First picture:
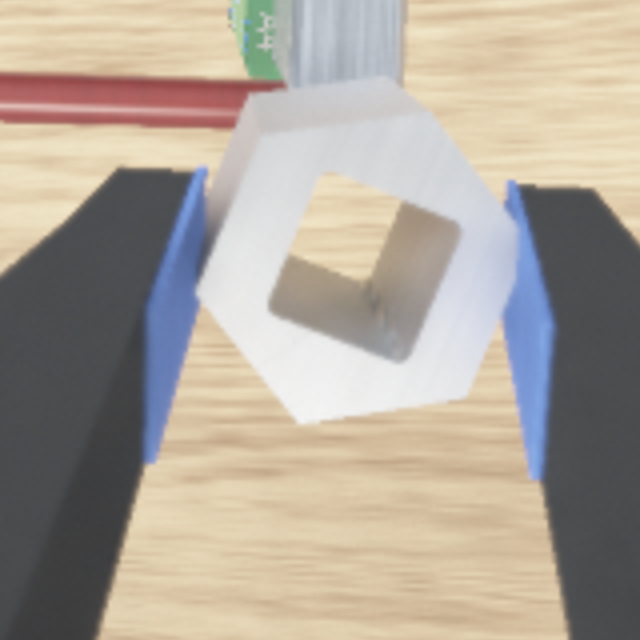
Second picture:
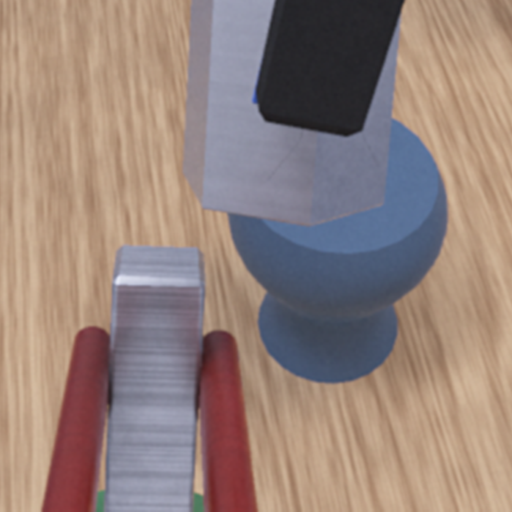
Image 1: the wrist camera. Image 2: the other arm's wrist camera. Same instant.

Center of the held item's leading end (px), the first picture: [333, 202]
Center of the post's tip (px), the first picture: [349, 40]
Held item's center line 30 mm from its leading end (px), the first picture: [361, 261]
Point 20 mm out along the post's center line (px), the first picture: [368, 55]
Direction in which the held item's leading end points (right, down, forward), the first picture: [-0.12, -0.08, 0.99]
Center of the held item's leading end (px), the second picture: [280, 189]
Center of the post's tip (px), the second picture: [159, 260]
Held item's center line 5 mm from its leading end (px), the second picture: [283, 154]
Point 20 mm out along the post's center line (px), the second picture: [166, 123]
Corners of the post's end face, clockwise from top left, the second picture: [122, 245], [197, 247], [199, 277], [119, 275]
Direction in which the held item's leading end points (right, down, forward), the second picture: [-0.06, 0.97, 0.23]
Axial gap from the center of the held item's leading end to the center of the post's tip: 11.9 mm
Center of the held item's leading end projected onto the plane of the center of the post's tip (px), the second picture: [274, 270]
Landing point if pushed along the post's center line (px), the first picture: [324, 184]
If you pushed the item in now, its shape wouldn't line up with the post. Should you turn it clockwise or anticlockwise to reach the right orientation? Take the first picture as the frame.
Turn it anticlockwise.
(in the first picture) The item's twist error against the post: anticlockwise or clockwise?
The twist error is clockwise.
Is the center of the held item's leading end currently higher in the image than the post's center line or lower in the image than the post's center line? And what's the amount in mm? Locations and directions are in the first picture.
Lower, 15.9 mm
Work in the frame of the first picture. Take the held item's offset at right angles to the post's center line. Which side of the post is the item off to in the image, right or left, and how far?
Left, 2.8 mm
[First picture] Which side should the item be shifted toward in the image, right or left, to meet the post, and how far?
Right, 2.8 mm
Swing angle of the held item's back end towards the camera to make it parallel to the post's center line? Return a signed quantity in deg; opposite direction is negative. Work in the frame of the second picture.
0
